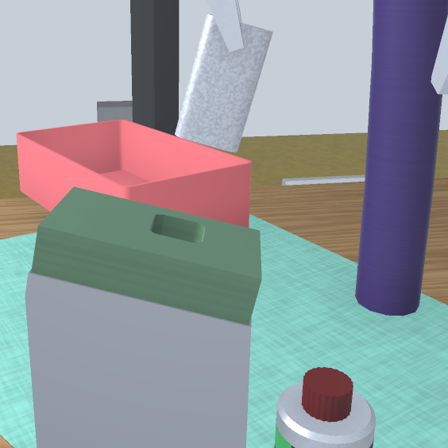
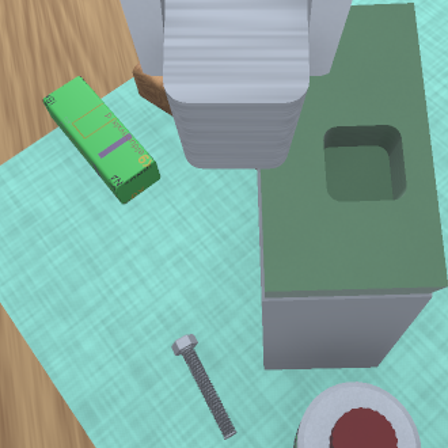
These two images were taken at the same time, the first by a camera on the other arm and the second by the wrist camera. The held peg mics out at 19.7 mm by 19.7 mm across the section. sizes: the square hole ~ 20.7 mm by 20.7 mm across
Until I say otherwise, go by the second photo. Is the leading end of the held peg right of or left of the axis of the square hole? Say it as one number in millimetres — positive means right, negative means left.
-30
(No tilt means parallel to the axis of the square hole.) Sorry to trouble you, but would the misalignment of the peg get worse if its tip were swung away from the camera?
Yes
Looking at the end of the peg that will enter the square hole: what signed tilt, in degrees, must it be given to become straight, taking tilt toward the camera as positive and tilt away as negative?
2°
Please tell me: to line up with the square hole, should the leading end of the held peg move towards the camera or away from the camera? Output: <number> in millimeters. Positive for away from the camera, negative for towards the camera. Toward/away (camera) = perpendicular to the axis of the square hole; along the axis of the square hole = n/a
+12
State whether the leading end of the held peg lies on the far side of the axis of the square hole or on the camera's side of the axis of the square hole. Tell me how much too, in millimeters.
Camera's side, 12 mm
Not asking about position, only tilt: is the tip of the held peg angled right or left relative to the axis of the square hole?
Left
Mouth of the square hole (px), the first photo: (178, 228)
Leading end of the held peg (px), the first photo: (207, 138)
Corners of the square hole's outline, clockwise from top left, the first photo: (155, 212), (205, 224), (202, 244), (147, 231)
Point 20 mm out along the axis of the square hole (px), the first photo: (188, 180)
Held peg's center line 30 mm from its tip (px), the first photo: (234, 44)
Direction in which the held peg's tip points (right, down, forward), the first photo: [-0.25, 0.93, 0.27]
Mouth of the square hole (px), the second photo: (364, 162)
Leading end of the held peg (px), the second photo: (236, 119)
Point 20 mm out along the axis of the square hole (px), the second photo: (377, 137)
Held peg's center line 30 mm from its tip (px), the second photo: (236, 54)
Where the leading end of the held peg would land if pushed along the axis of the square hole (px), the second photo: (243, 181)
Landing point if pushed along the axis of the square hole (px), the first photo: (178, 265)
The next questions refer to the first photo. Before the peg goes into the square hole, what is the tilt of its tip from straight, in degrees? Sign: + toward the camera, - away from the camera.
+2°
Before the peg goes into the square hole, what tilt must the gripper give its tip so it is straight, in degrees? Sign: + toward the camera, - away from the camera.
-2°
